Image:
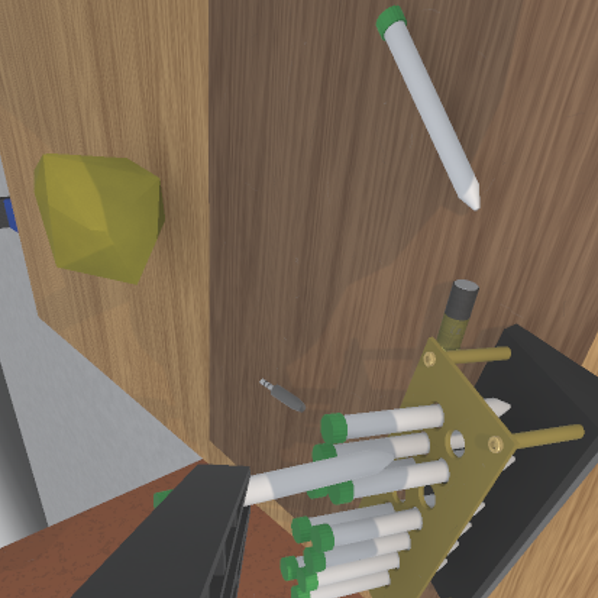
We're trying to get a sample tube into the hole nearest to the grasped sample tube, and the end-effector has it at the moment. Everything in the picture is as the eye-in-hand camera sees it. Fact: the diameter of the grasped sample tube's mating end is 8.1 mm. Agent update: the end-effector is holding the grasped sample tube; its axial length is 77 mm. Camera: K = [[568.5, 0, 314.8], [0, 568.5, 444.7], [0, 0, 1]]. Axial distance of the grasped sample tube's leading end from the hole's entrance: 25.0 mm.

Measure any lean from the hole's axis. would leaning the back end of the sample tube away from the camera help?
yes
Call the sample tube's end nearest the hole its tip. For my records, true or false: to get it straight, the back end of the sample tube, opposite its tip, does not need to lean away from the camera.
False
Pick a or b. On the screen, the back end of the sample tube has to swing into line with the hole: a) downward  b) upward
b
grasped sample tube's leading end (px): (392, 457)
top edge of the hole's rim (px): (452, 430)
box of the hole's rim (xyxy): [446, 430, 463, 457]
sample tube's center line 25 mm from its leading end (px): (327, 472)
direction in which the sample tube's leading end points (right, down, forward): [0.86, -0.18, 0.47]
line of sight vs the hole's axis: 53.3 degrees
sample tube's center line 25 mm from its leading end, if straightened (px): (323, 468)
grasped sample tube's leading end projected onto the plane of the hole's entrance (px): (454, 447)
